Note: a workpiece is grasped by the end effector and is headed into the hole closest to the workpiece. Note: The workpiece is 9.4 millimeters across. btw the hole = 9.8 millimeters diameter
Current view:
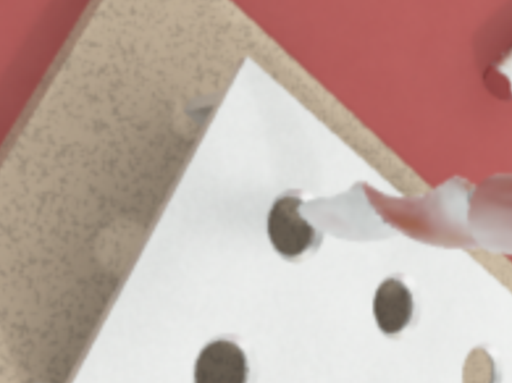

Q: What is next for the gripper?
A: Swing the workpiece's rear end 3° up in the image and 11° away from the camera, pivoting on its leading end. Shift the workpiece 2.3 mm down in the image and 2.9 mm towards the camera. Then guide it straight in.
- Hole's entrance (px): [296, 225]
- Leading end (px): [323, 209]
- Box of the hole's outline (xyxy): [271, 195, 319, 256]
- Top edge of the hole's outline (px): [294, 195]
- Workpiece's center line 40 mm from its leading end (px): [480, 213]
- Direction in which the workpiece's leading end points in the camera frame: [-0.48, -0.07, 0.87]
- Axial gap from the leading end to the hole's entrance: 3.6 mm
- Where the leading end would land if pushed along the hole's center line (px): [309, 211]
